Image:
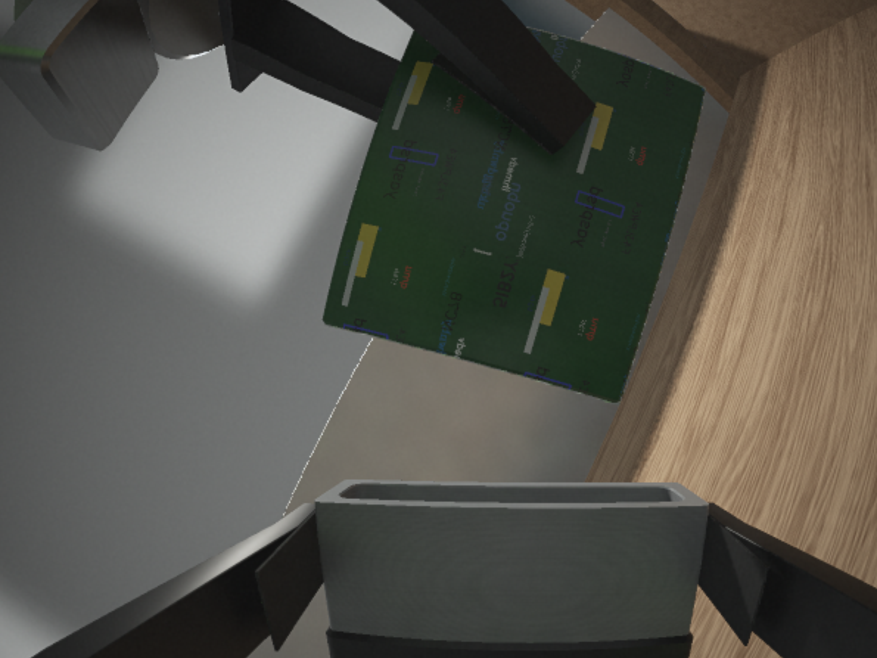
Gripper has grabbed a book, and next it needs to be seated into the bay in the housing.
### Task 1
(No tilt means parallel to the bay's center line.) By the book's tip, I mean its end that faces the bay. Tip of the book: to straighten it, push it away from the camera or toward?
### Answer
Toward

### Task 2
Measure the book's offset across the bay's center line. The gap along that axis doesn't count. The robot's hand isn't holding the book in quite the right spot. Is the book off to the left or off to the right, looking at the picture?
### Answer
It's off to the left.

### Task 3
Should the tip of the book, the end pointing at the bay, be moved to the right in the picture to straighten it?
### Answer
Yes

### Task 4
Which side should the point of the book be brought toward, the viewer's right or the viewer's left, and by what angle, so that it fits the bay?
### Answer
The viewer's right, 15°

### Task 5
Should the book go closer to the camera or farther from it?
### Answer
Closer

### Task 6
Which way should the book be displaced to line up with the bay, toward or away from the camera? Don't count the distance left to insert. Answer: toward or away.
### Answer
toward
